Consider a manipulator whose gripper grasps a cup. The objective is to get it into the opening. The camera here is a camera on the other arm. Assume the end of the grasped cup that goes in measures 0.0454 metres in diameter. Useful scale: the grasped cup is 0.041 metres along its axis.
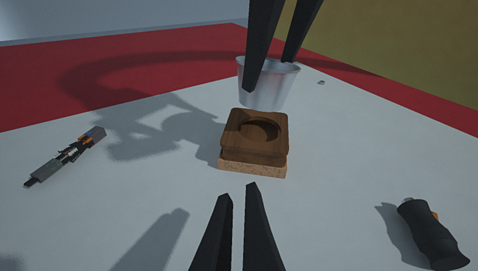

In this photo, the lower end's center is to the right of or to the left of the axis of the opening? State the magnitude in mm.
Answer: left, 1.8 mm

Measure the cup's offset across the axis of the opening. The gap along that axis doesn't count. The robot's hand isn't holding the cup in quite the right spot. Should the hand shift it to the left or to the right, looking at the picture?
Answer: It should shift it to the right.

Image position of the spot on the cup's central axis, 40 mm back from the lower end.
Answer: [268, 63]

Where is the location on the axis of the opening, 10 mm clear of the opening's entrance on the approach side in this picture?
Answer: [260, 120]

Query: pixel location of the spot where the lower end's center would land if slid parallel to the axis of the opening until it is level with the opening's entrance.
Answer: [257, 128]

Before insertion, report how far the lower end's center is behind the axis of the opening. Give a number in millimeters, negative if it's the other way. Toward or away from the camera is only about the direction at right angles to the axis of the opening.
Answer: -1.7

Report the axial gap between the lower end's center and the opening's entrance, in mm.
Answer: 32.9 mm

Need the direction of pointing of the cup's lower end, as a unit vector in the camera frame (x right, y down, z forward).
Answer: [-0.13, 0.87, 0.47]

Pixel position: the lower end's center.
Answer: [260, 103]

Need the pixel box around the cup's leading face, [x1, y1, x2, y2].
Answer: [238, 95, 282, 111]

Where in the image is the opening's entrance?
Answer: [259, 128]

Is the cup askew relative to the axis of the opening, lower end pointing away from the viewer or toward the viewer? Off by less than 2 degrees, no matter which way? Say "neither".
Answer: toward

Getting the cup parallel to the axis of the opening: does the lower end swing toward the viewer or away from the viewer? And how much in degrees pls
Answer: away, 10 degrees

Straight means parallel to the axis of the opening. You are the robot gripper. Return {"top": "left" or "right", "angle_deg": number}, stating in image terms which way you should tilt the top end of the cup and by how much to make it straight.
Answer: {"top": "left", "angle_deg": 4}

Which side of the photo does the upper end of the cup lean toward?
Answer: The right.
